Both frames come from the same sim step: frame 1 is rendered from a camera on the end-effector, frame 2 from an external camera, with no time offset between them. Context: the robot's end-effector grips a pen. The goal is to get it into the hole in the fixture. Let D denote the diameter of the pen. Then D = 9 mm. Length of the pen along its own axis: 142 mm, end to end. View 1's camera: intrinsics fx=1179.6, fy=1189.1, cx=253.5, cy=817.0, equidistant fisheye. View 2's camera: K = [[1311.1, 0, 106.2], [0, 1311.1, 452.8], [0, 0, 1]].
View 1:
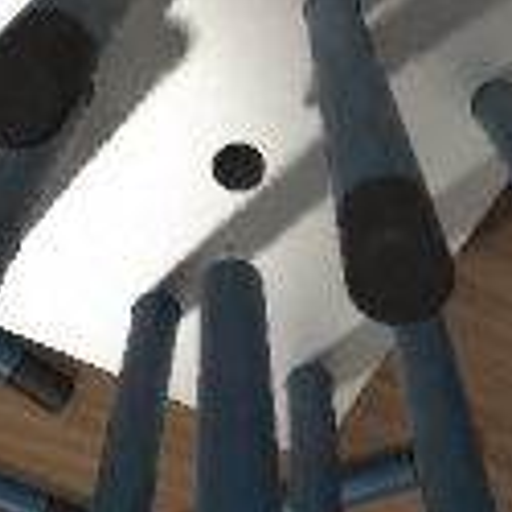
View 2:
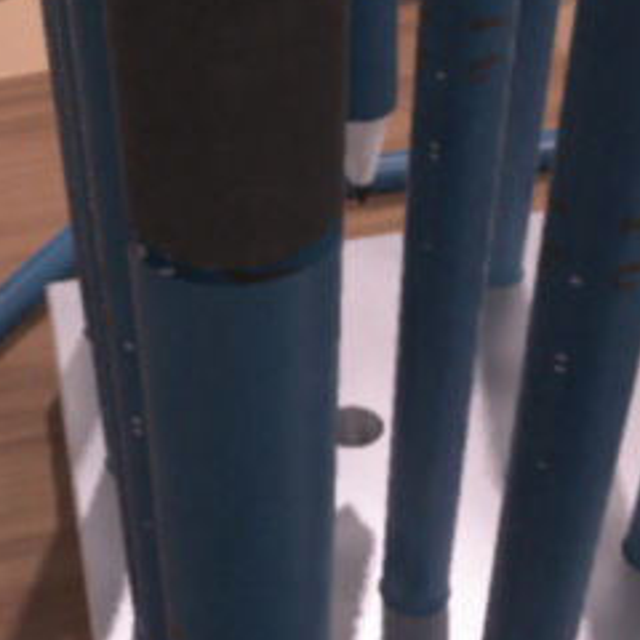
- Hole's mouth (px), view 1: [238, 167]
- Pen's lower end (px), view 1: [230, 247]
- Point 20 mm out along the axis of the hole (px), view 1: [235, 204]
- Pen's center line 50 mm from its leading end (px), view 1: [236, 417]
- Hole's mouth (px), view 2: [352, 426]
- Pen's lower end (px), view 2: [362, 202]
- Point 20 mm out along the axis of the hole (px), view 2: [356, 322]
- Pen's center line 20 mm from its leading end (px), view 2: [360, 63]
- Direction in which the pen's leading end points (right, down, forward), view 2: [0.14, 0.72, 0.68]
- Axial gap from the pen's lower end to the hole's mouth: 40 mm
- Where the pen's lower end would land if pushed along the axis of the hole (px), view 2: [353, 425]
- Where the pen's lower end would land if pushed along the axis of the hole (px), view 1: [236, 167]
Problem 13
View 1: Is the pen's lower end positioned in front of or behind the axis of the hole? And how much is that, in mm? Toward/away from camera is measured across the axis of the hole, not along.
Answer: 0 mm
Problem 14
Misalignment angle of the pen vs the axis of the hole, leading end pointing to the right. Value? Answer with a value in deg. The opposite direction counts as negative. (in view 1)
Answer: -2
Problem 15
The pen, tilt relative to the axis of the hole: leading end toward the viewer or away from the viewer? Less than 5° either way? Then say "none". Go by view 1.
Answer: none
